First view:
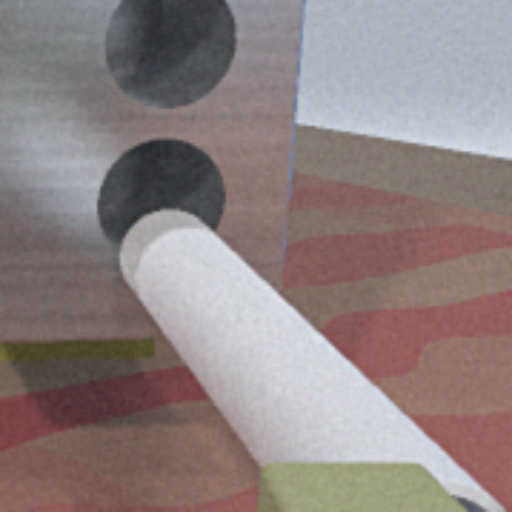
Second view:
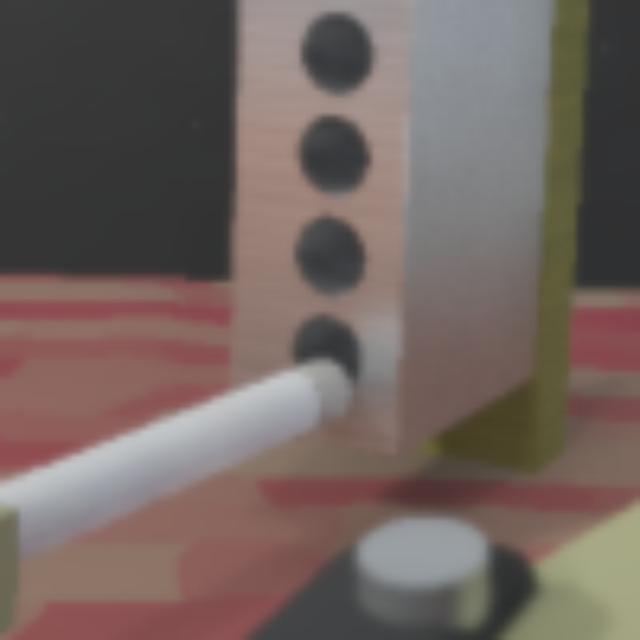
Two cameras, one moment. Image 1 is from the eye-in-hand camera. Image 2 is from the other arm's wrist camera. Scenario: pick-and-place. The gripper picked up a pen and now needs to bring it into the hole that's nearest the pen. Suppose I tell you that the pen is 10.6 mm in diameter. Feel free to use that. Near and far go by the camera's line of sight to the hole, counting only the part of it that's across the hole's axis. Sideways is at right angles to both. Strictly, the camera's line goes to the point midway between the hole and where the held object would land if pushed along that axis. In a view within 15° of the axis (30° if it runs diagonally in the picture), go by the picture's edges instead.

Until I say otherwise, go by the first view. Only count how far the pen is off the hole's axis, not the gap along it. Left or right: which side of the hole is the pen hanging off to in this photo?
right
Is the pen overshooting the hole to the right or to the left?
right
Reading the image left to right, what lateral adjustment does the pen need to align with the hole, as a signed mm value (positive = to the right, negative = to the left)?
-1 mm
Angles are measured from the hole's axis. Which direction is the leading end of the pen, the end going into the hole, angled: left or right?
right
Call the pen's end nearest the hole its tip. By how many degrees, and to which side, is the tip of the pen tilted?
3° to the right
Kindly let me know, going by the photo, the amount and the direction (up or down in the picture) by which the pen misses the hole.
Down, 6 mm
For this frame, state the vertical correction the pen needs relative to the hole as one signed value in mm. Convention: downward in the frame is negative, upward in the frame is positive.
+6 mm
